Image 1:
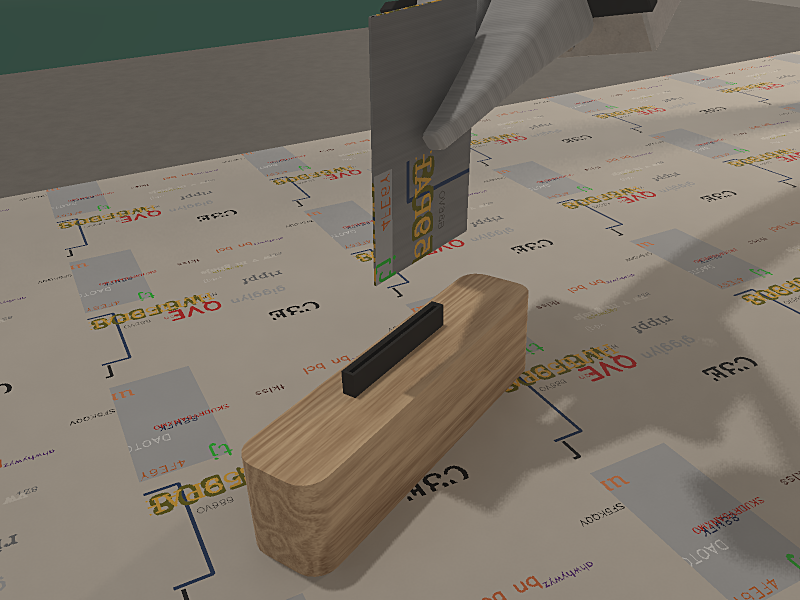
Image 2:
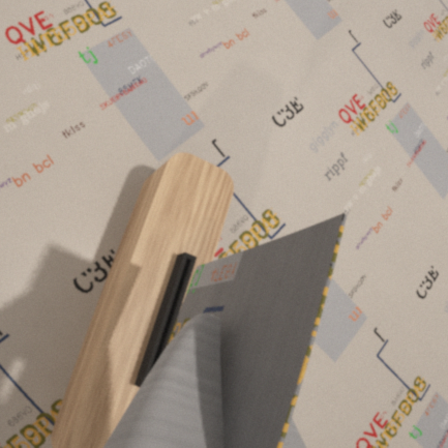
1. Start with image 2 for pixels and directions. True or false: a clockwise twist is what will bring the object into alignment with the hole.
False

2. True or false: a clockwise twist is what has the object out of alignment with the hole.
True

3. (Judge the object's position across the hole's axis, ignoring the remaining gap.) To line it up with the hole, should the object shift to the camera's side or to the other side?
the other side

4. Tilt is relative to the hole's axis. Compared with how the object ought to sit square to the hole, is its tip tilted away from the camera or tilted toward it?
Away from the camera

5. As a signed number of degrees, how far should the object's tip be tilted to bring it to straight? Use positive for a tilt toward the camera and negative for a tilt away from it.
+3°

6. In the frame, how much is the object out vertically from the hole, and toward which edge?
6.4 mm, toward the bottom edge

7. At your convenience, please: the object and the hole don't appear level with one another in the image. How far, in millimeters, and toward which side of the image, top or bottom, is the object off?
Toward the bottom, 6.4 mm

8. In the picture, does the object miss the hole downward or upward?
It misses downward in the picture.
